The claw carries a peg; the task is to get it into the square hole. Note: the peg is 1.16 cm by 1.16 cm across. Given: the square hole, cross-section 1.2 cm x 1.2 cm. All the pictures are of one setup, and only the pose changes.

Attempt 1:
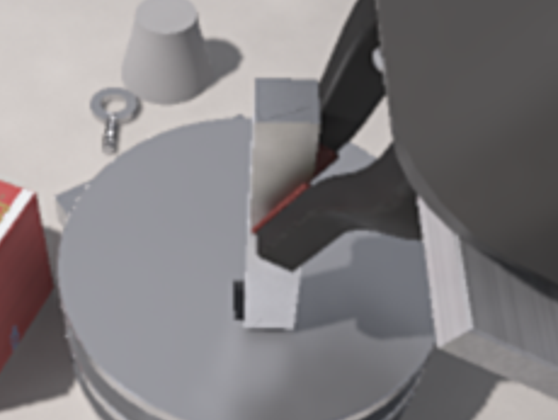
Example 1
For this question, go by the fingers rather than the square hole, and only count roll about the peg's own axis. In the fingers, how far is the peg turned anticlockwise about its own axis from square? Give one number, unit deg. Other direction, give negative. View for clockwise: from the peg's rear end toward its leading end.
0.0
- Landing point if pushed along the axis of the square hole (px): (268, 312)
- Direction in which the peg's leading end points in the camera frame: [0.03, 0.59, 0.80]

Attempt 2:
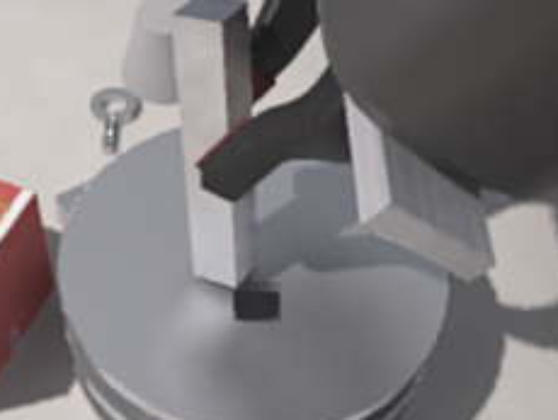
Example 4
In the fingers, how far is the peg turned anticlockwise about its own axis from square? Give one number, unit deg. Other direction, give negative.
-28.4
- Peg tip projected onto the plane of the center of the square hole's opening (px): (225, 273)
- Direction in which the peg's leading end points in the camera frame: [0.08, 0.78, 0.62]

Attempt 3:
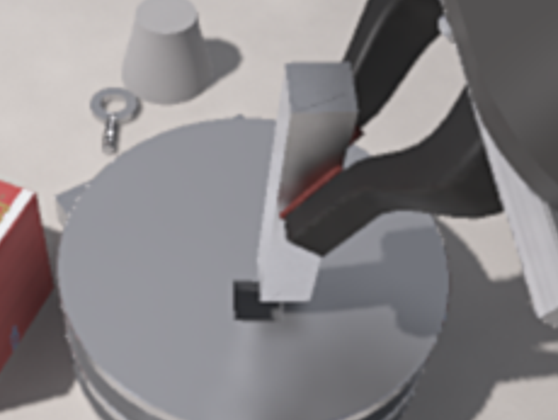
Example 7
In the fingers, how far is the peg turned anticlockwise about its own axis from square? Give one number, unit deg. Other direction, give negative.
0.0
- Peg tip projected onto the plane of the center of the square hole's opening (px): (280, 297)
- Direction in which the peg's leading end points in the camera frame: [0.00, 0.51, 0.86]

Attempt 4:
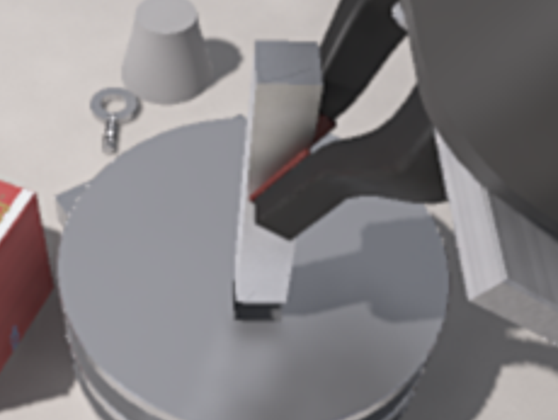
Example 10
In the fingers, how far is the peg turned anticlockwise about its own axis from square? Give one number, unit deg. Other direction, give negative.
0.0
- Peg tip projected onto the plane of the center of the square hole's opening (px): (257, 300)
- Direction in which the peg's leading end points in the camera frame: [0.00, 0.59, 0.81]

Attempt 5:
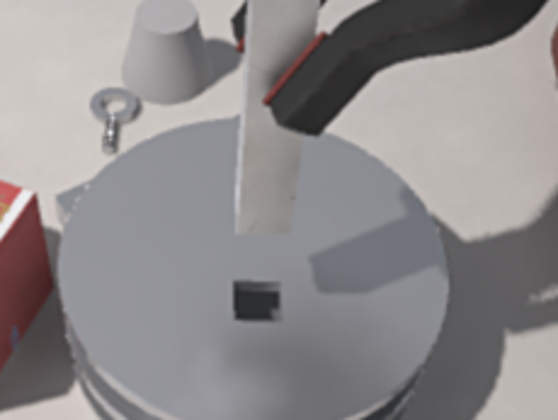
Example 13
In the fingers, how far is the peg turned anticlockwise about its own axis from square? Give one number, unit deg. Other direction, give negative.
-16.8
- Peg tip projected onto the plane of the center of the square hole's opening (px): (253, 294)
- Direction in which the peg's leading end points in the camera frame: [0.00, 0.70, 0.72]

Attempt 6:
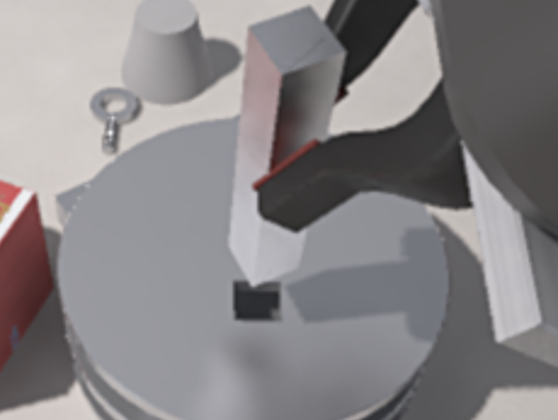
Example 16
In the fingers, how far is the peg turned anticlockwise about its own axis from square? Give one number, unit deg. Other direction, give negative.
26.0
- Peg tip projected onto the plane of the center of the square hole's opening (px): (256, 309)
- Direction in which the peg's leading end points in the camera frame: [0.00, 0.51, 0.86]

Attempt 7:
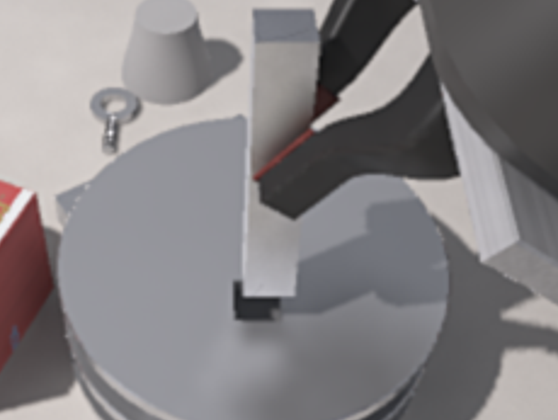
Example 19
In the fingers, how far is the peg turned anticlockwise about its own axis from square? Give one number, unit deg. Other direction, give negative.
0.1
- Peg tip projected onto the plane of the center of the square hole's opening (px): (264, 301)
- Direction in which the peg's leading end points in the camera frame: [0.03, 0.69, 0.72]

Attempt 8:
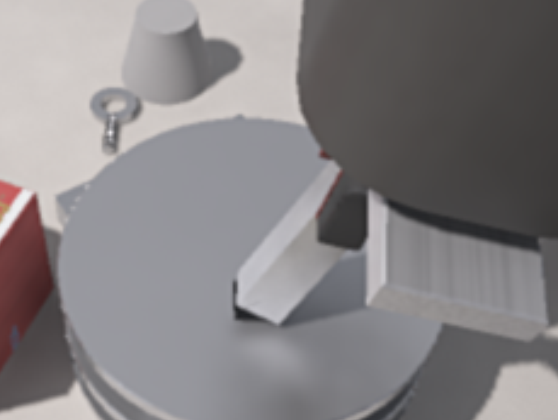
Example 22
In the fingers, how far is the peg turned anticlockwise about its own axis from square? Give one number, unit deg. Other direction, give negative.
-4.7
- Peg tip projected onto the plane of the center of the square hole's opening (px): (257, 306)
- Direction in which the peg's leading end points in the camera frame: [-0.48, 0.62, 0.62]
